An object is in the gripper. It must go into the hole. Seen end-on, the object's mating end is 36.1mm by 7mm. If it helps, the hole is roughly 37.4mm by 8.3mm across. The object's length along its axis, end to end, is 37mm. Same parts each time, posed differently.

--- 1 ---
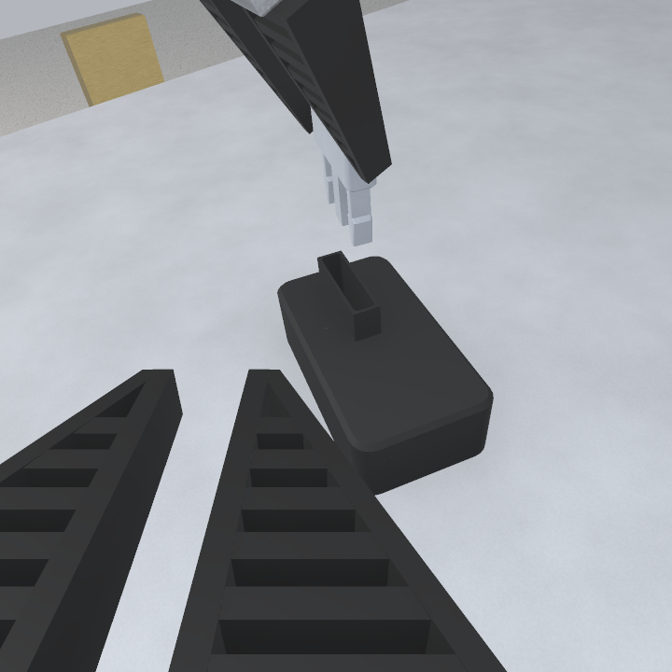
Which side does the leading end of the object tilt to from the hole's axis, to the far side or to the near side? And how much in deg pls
Far side, 3°
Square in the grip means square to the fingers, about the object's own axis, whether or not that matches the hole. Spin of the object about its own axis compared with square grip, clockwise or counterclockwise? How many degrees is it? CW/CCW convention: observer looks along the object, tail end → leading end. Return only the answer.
Clockwise, 7°
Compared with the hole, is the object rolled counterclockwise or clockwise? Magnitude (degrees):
Clockwise, 4°
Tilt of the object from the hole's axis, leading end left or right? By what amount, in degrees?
0°

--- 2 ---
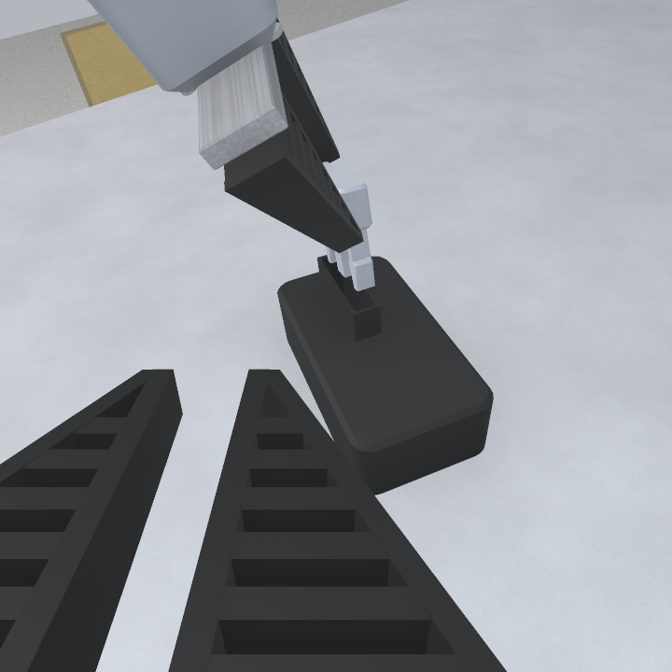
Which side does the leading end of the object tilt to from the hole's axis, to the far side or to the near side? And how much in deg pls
Near side, 12°
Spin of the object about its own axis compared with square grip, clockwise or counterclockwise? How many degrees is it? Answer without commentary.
Counterclockwise, 13°
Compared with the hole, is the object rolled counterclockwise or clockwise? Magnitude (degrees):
0°
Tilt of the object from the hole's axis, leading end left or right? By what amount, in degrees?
Right, 5°

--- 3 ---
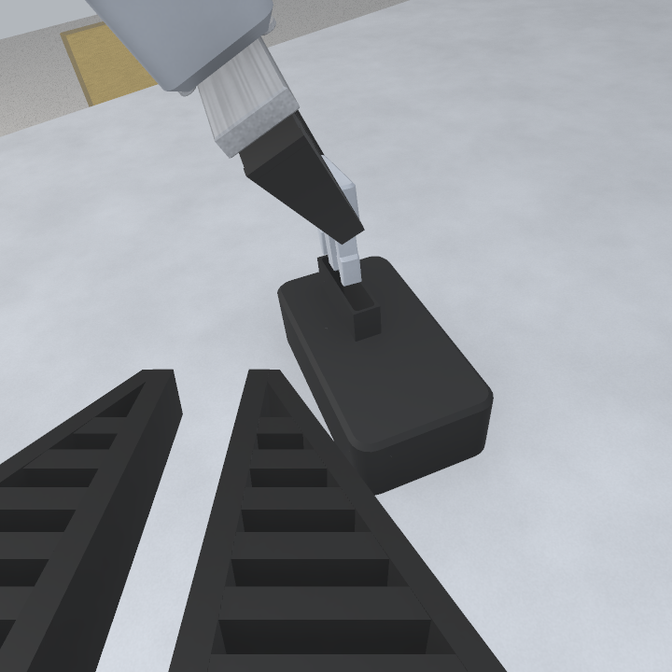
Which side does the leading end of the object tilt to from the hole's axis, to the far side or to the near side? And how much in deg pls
Near side, 9°
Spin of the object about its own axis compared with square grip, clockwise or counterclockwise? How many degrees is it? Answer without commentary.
0°
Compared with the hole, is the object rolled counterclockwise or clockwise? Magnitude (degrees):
Clockwise, 4°
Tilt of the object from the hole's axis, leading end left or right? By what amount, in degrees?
Right, 3°

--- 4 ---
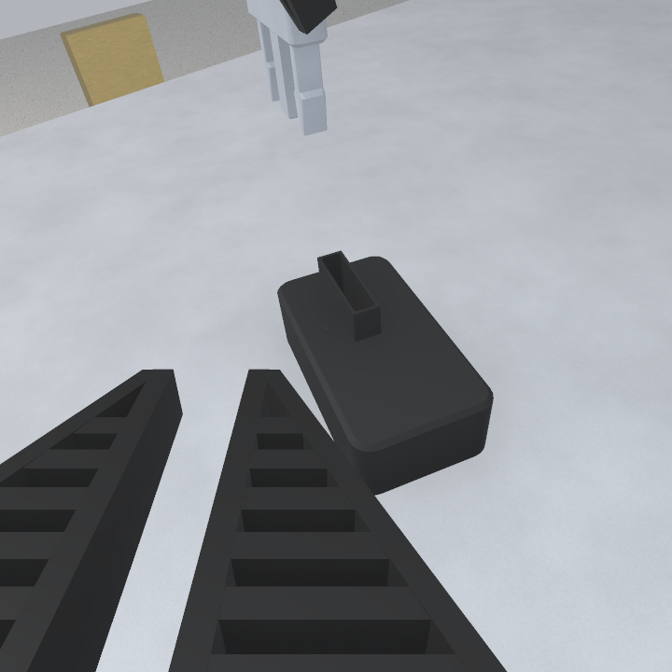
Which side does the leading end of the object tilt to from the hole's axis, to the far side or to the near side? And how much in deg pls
0°
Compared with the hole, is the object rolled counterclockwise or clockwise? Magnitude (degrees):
Counterclockwise, 2°
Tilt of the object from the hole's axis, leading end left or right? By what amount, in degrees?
Left, 1°

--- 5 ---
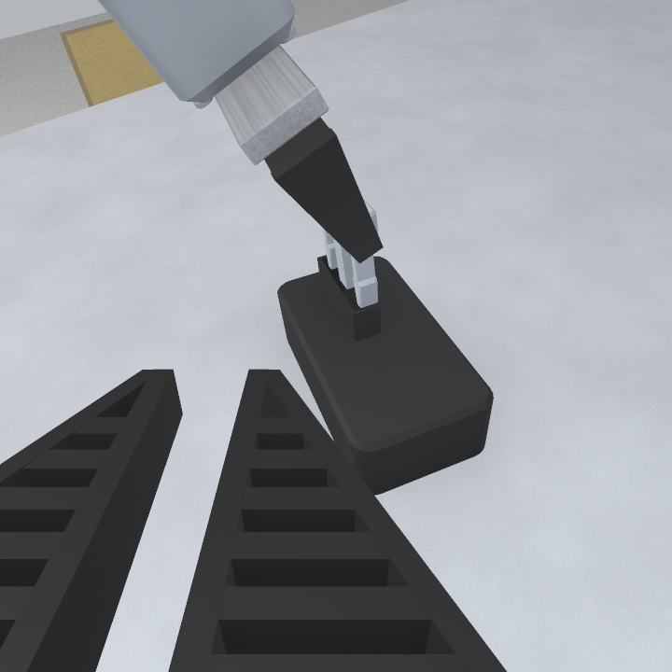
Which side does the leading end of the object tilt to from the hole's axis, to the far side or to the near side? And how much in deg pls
Near side, 3°
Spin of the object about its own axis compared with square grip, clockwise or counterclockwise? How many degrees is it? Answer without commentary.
Counterclockwise, 3°
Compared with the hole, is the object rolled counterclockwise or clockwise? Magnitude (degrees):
Counterclockwise, 1°
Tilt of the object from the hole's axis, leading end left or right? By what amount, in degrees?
Right, 2°

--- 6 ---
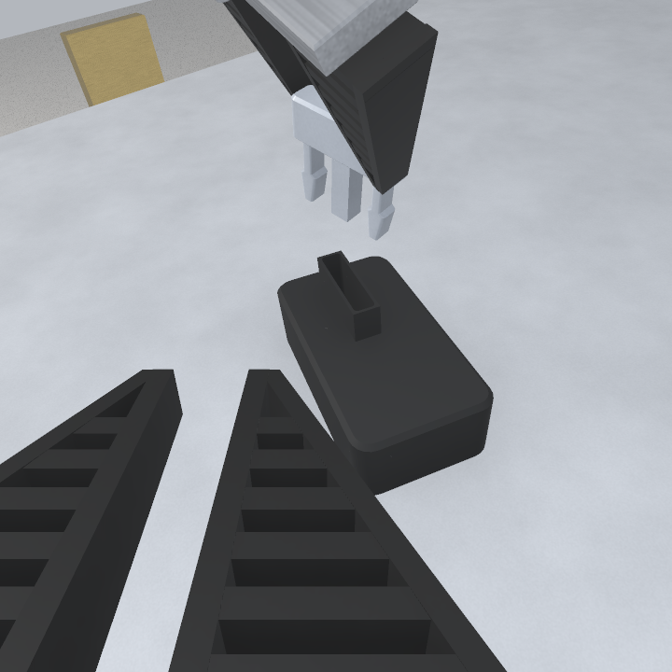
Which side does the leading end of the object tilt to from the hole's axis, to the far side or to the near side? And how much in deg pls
Far side, 10°
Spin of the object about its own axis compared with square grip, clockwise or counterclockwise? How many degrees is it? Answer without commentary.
Counterclockwise, 19°
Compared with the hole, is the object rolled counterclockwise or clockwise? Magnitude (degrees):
Counterclockwise, 28°
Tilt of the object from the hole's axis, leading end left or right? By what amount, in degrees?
Left, 6°

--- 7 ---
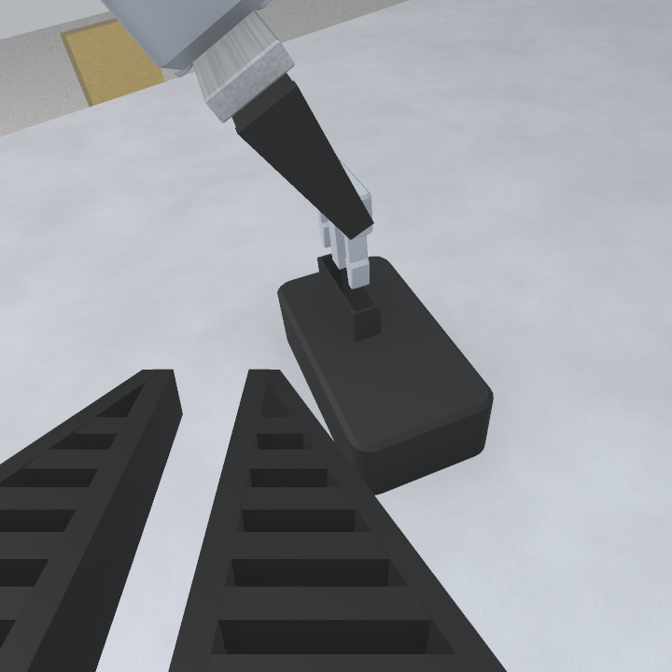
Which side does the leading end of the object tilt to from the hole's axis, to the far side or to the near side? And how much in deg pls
0°
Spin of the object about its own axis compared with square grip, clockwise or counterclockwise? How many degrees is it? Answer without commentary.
Counterclockwise, 4°
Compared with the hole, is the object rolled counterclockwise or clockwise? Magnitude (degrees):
0°
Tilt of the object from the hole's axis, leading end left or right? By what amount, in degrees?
0°
